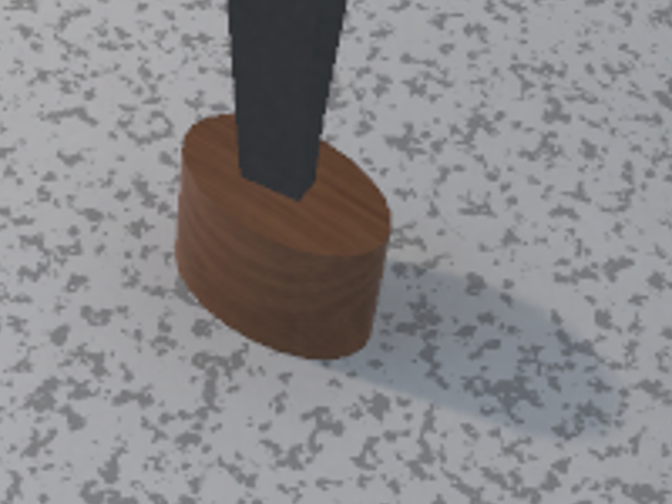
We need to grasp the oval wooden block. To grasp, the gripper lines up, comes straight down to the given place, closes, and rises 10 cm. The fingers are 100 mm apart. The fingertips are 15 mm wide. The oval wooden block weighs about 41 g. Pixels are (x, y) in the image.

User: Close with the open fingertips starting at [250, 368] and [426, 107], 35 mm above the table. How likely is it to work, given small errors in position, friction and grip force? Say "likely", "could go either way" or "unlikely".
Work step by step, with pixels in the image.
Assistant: Way in: clear.
The fingers overlap it by 6 mm from their tips.
Width at the pads: 33 mm
Once gripped, the pads press on it about 10° from head-on.
Weight: about 41 g
Center of mass: [278, 236], 17 mm horizontally from the middle of where it's gripped
The pads can hold that.
Answer: likely
